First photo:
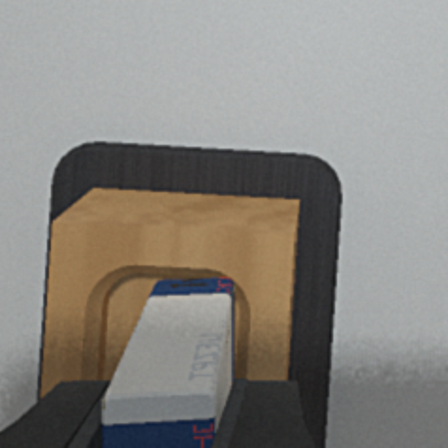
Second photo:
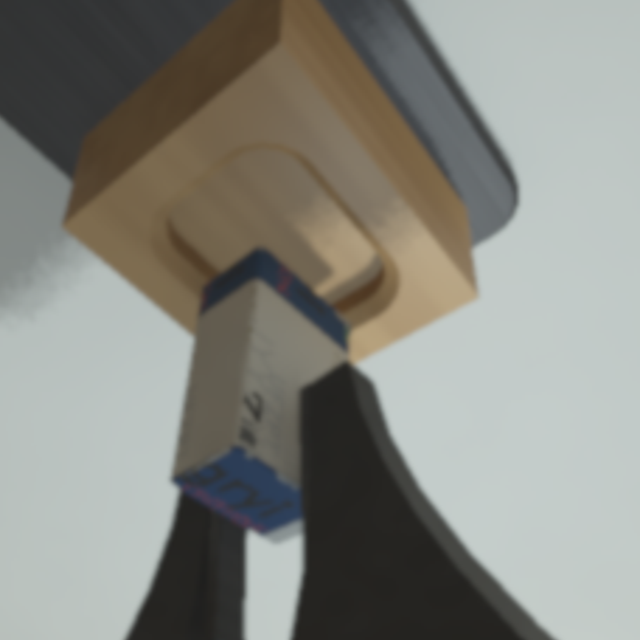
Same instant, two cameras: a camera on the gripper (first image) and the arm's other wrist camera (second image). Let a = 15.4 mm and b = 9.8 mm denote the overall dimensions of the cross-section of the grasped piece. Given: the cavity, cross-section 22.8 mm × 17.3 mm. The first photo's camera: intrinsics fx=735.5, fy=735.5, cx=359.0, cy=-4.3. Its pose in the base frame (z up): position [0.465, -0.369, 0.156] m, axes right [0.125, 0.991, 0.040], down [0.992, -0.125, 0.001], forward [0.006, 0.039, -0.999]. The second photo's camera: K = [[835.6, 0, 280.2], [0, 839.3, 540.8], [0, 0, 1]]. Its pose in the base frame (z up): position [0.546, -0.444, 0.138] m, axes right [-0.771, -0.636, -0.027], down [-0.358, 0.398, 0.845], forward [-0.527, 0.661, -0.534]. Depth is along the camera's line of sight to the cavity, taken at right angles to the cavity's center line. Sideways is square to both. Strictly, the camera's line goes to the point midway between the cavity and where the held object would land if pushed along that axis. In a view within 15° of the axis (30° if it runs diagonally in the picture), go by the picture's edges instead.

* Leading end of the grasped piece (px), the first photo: (194, 339)
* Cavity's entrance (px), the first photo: (164, 371)
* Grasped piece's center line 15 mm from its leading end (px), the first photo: (177, 407)
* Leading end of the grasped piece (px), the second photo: (277, 305)
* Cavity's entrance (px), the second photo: (277, 263)
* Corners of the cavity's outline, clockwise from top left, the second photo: (146, 235), (271, 140), (401, 290), (282, 358)
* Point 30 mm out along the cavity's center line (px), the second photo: (268, 487)
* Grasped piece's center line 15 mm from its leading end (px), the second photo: (267, 409)
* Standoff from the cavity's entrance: 0 mm
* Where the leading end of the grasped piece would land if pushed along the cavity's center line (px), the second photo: (278, 303)
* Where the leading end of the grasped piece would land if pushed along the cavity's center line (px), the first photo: (195, 338)
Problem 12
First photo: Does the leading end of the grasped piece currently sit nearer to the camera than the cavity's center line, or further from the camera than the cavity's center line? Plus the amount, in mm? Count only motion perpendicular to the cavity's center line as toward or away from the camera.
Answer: 5 mm nearer
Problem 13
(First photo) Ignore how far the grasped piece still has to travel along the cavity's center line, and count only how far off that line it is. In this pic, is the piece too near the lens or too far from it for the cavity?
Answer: Too near
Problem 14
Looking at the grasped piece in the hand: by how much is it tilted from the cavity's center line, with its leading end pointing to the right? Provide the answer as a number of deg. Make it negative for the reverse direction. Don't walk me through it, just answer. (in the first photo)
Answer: -3
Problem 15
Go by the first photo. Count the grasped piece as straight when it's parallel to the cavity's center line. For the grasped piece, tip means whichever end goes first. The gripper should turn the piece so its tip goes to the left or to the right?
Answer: So the tip goes to the right.
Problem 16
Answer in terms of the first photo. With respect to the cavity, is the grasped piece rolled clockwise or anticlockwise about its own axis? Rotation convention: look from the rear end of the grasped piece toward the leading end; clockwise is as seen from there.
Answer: Anticlockwise
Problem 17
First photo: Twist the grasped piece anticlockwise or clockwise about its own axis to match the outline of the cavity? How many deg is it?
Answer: 4° clockwise
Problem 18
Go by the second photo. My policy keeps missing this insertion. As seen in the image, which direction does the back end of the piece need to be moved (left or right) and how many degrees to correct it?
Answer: Right, 3 degrees
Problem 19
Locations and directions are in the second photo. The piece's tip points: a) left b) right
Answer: b
